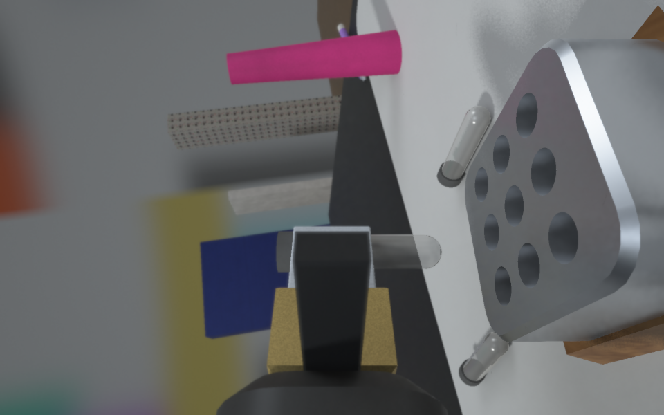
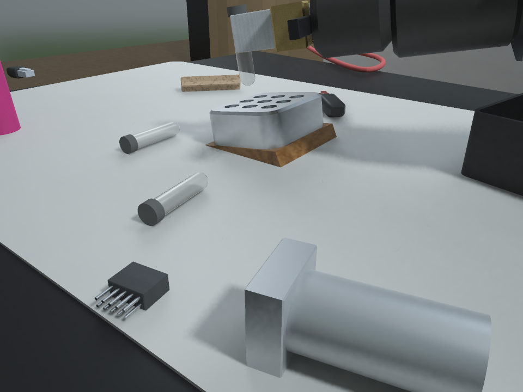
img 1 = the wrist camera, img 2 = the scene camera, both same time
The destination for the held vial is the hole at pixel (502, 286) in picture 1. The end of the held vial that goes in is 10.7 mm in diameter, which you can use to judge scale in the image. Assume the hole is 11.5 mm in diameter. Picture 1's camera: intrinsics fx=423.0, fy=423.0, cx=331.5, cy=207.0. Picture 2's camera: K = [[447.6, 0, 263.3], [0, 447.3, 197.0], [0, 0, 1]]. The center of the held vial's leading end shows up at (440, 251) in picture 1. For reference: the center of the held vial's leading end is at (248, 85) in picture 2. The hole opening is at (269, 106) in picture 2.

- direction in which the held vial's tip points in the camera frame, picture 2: [0.15, 0.91, 0.38]
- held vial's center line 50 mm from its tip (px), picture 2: (236, 7)
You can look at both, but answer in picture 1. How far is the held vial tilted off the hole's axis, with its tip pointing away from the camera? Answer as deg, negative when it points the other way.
-2
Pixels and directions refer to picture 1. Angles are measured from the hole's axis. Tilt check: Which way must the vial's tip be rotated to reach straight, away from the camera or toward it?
The tip must be rotated 2° away from the camera.
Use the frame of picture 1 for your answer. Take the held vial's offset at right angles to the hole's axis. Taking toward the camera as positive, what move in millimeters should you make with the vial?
7.9 mm
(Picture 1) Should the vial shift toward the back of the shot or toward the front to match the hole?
Toward the front
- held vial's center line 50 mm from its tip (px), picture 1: (282, 251)
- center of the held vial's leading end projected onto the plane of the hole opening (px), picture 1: (489, 251)
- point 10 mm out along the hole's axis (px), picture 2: (267, 92)
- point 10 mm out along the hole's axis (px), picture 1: (468, 286)
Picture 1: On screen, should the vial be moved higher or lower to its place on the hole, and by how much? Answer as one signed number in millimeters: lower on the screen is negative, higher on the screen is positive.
-10.4 mm
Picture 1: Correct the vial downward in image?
Yes
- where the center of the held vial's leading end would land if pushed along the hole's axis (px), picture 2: (251, 107)
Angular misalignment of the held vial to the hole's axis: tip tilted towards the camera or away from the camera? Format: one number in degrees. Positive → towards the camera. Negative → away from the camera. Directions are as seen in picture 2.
-1
